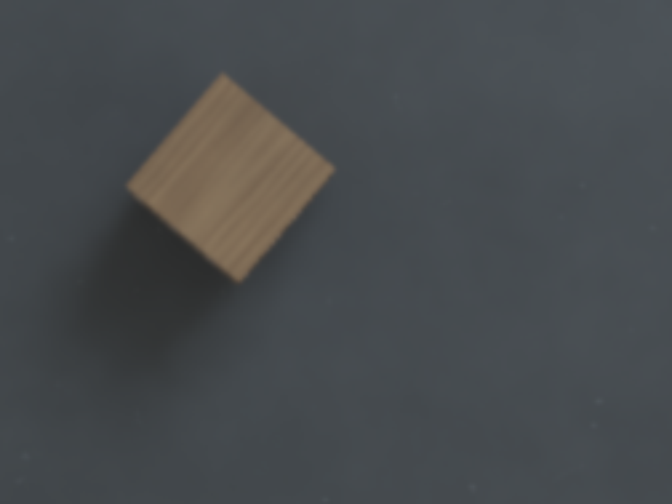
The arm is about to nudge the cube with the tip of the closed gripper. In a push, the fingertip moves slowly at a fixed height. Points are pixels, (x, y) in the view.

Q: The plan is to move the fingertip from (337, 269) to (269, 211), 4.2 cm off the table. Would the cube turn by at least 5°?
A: No
